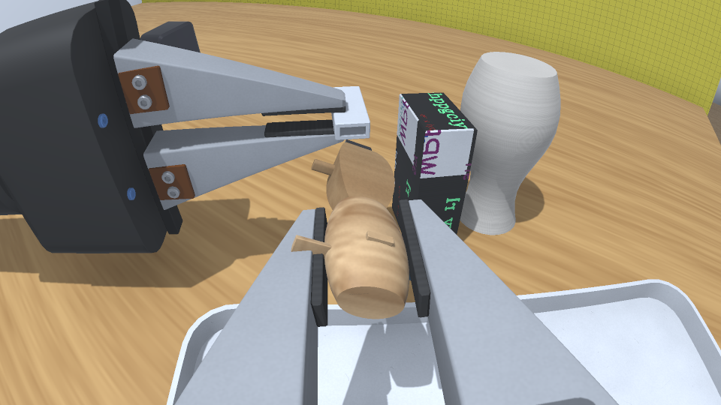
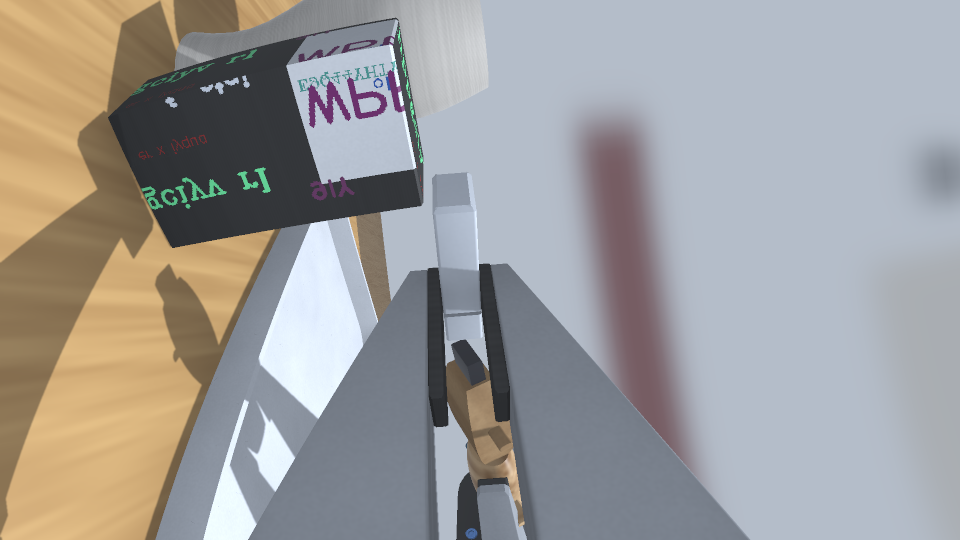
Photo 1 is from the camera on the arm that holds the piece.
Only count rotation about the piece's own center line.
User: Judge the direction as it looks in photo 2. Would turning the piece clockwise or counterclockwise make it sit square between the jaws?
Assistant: Clockwise
